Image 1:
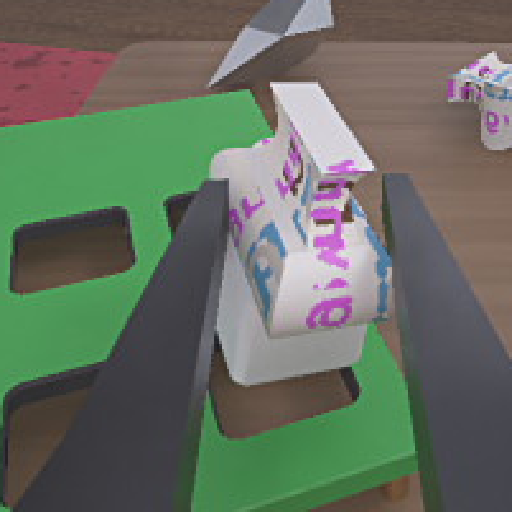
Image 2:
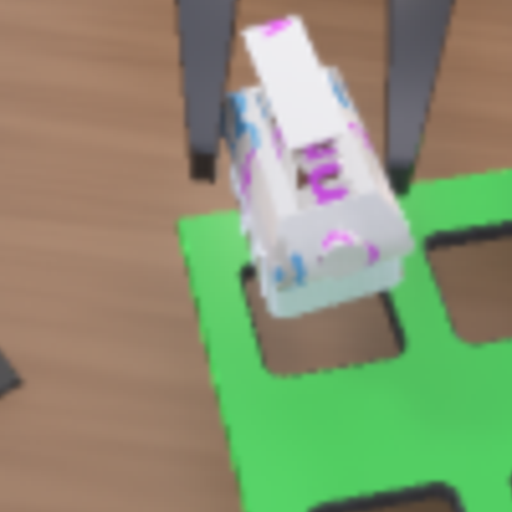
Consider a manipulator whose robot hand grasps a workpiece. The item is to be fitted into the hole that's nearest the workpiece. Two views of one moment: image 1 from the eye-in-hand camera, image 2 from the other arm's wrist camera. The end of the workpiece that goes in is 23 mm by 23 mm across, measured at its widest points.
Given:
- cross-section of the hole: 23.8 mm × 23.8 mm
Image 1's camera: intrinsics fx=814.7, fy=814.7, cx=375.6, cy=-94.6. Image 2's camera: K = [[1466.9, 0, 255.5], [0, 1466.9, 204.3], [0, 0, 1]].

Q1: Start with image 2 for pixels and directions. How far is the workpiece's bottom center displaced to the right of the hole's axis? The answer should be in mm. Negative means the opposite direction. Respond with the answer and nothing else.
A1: -1
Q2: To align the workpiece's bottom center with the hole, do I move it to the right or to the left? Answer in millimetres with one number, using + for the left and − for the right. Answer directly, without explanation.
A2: -1
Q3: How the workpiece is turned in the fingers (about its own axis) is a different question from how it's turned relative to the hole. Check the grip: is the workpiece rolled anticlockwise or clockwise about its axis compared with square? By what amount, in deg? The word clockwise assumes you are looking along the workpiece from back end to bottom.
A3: 19° anticlockwise
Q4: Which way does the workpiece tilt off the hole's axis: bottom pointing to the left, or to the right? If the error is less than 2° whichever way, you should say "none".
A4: Right
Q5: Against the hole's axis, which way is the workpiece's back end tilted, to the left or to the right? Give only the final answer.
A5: Left
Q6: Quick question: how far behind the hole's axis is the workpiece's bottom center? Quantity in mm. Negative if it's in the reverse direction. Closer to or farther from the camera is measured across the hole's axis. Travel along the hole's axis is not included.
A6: 3
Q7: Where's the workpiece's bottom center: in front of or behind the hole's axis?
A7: Behind
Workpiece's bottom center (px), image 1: (280, 326)
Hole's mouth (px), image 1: (276, 367)
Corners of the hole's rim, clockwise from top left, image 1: (200, 338), (319, 307), (360, 398), (225, 440)
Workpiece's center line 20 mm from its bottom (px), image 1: (298, 229)
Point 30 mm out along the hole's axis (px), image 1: (274, 222)
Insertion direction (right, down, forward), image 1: [-0.02, 0.97, 0.23]
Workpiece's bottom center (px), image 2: (321, 255)
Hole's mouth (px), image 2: (321, 308)
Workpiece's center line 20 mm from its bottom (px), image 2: (308, 173)
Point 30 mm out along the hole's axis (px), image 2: (333, 195)
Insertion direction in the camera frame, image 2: [-0.03, 0.65, 0.76]
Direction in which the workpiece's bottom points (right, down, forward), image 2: [0.14, 0.67, 0.73]
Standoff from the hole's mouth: 11 mm
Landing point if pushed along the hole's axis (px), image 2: (317, 294)
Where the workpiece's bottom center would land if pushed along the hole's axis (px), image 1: (280, 379)
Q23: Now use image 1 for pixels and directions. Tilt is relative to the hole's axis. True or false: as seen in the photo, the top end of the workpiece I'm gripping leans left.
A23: False
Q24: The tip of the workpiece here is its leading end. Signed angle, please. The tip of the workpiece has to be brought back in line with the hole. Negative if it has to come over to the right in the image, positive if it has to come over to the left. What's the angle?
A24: -10°
